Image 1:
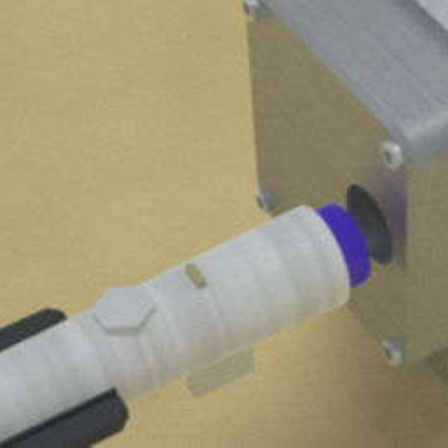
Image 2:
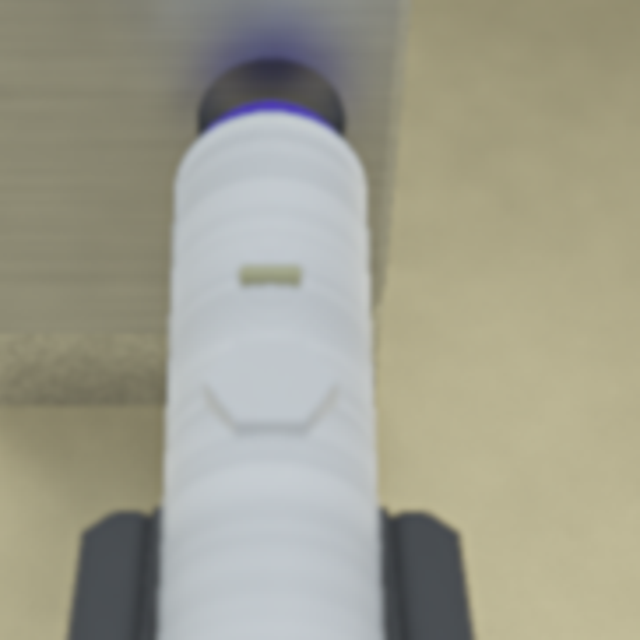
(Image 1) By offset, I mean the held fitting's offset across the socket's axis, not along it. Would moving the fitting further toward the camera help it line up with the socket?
Yes

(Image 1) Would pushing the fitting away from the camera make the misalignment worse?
Yes

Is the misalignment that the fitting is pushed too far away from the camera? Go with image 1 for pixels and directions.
Yes

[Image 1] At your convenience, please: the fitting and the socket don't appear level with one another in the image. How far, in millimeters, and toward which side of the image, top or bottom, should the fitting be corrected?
Toward the top, 1.4 mm

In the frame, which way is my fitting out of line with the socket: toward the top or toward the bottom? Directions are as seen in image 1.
bottom
